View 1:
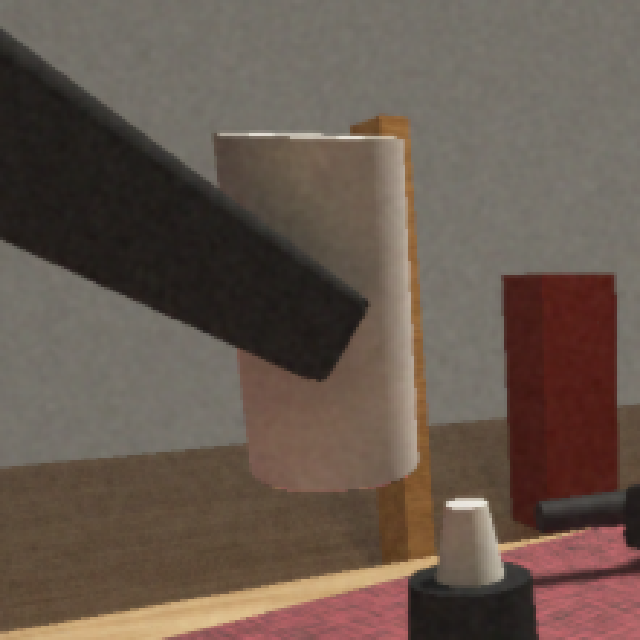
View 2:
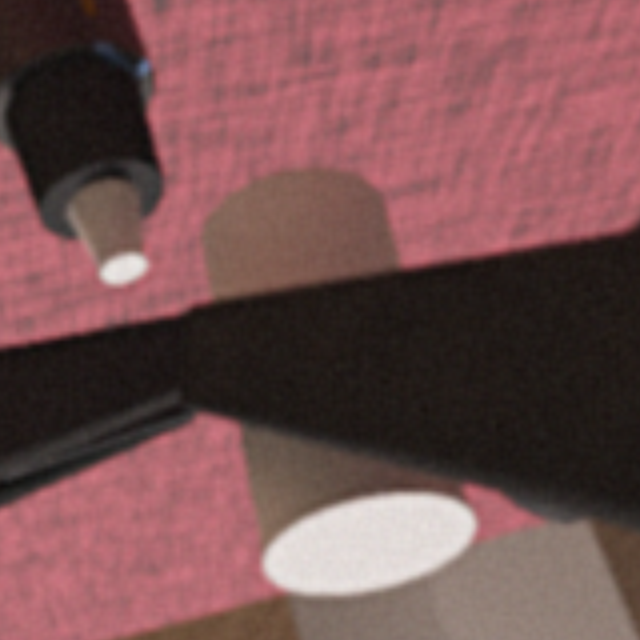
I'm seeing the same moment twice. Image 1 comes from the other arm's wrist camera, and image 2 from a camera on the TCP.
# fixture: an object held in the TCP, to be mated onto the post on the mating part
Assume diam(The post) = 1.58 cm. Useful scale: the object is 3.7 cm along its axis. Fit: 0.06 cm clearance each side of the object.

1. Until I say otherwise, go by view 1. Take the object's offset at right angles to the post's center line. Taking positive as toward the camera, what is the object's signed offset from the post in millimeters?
-10.9 mm

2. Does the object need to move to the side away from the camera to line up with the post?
No

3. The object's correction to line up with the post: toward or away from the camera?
Toward

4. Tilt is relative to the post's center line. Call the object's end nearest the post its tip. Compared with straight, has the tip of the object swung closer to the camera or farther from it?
farther

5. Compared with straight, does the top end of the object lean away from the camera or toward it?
toward

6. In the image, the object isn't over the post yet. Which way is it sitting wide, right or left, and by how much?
Left, 14.6 mm

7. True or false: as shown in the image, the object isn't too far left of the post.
False
